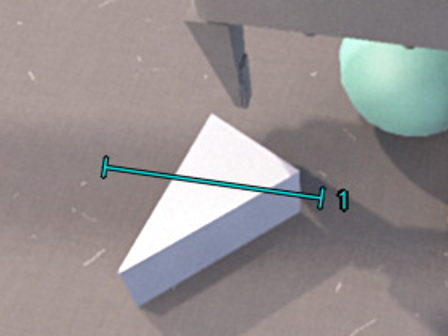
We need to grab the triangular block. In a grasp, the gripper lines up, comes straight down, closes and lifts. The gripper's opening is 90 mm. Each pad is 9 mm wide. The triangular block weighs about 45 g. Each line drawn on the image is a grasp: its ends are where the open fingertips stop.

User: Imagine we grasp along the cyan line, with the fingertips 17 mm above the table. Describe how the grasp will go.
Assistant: It's held firmly, and lifts cleanly.
